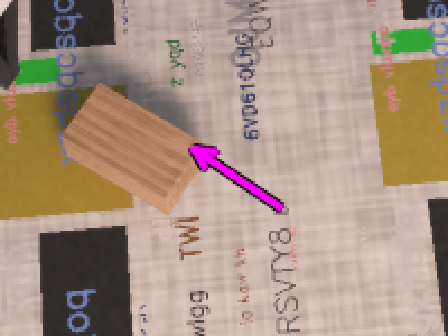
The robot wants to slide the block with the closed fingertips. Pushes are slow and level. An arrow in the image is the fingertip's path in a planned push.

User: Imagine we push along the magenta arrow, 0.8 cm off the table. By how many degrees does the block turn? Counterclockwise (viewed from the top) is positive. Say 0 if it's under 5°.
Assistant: 7
